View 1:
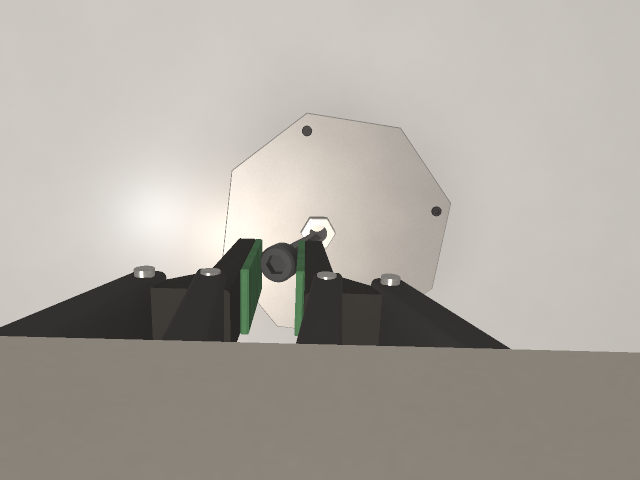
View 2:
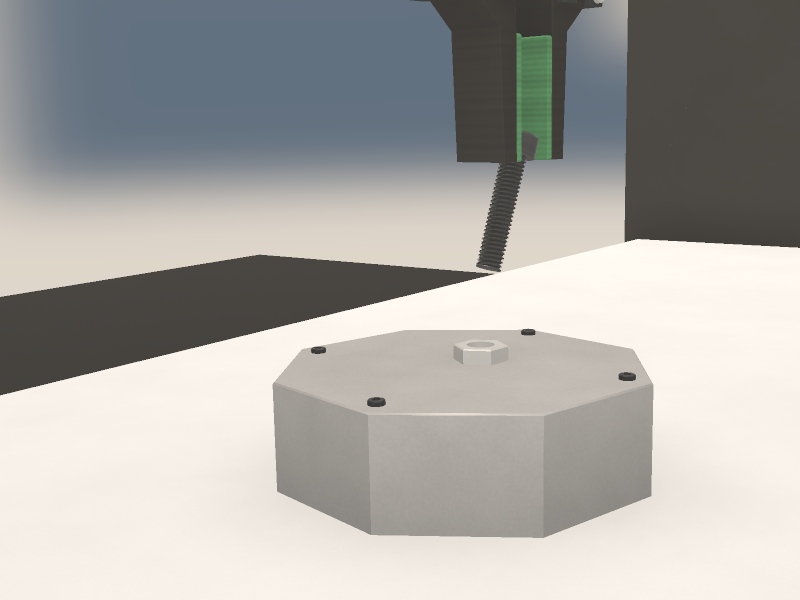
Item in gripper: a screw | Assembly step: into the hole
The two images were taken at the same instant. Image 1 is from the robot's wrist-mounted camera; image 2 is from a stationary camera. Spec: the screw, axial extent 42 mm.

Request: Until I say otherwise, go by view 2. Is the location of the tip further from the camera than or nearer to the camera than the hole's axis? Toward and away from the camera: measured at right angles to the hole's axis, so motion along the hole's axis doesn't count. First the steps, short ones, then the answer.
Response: View 2: tip at (488, 269), hole at (480, 344)
View 1: tip at (313, 242), hole at (318, 233)
Let g be the gap along the axis, d the offset away from view 2's camera, and s the offset to the right in view 2
s ≈ 2.4 mm
In view 2 it looks 22.4 mm out along the axis: 0.98 g + 0.21 d = 22.4
In view 1 it looks -2.3 mm across the axis (right is positive): -0.86 d - 0.5 s = -2.3
Solving: g = 22.6 mm, d = 1.3 mm
So: further
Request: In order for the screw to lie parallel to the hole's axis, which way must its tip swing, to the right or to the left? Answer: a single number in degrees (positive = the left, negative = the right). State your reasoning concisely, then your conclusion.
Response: Tip at (488, 269)
30 mm back along its center line: (510, 171)
If it were straight, that would be at (487, 167)
The difference has a component of 23.3 px to the right
At about 3.4 px/mm, that's 23.3 / 3.4 = 6.9 mm
Its tail end leans asin(6.9 / 30) = 13° that way, so its tip points to the left
So: -13
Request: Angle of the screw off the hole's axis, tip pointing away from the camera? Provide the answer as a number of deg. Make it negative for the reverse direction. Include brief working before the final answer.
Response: If it were straight, the screw would be seen about 82° from end-on
It's seen about 95° from end-on
Its tail end leans 95 - 82 = 13° further from the camera, so its tip points nearer to the camera
So: -13
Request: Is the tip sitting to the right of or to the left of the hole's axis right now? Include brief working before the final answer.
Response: Tip at (488, 269), hole at (480, 344)
Gap along the axis ≈ 22.6 mm
Pushed straight in, it lands at (488, 343)
Its miss has a component of 8.1 px to the right
Scale that way ≈ 3.34 px/mm
Offset = 8.1 / 3.34 = 2.4 mm
So: right
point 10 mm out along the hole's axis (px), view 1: (318, 238)
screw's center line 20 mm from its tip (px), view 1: (297, 251)
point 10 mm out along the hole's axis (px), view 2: (480, 311)
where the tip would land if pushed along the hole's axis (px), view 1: (313, 231)
